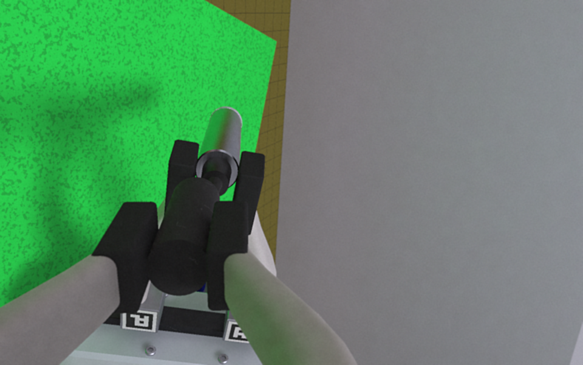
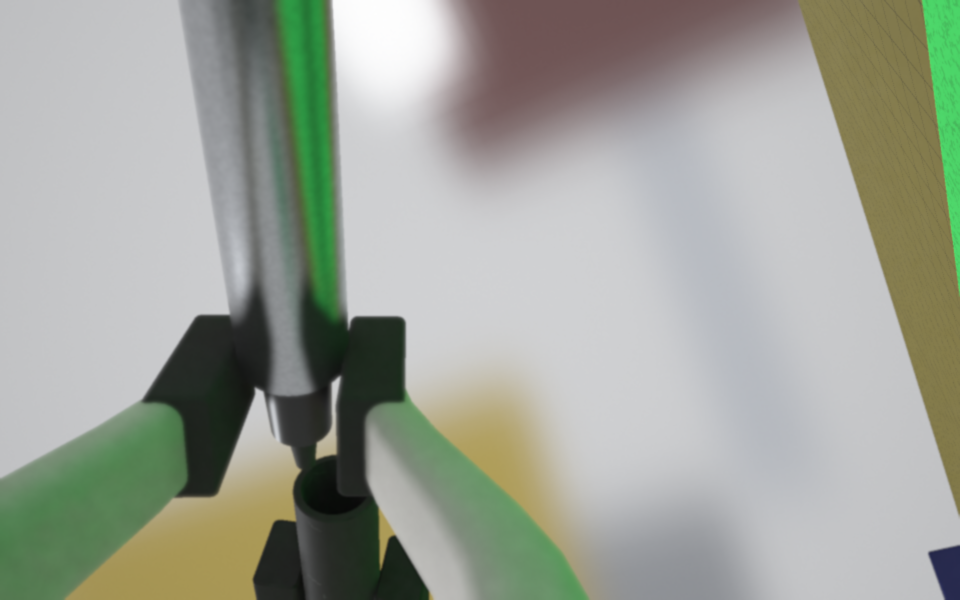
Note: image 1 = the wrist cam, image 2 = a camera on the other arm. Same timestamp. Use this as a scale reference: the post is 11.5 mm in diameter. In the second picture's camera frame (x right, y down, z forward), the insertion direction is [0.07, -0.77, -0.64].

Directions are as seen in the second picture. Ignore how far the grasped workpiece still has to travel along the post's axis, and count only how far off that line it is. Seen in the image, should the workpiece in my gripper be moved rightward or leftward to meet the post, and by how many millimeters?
Leftward, 4.9 mm
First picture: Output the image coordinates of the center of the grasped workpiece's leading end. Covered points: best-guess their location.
x=196, y=198
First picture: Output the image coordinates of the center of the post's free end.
x=212, y=194
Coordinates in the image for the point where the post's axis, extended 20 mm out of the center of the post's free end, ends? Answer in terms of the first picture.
x=208, y=217
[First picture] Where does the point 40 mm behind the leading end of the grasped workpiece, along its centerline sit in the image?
x=181, y=255
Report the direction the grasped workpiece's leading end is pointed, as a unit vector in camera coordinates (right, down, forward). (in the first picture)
[-0.08, -0.33, 0.94]
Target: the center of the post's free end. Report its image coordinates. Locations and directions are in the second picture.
x=305, y=462
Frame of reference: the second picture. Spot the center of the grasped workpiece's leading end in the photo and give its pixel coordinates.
x=335, y=486
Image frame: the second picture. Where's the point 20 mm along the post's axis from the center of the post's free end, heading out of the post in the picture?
x=312, y=529
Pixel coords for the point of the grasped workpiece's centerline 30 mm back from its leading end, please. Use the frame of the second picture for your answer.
x=342, y=577
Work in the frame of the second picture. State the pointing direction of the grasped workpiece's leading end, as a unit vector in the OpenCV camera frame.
[0.07, -0.77, -0.64]
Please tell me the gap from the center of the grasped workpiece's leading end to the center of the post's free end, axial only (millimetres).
6.8 mm
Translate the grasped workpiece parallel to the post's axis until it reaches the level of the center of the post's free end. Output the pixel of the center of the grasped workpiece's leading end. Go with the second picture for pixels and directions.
x=334, y=462
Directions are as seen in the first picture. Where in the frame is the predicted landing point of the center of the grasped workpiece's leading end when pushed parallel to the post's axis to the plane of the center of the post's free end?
x=198, y=191
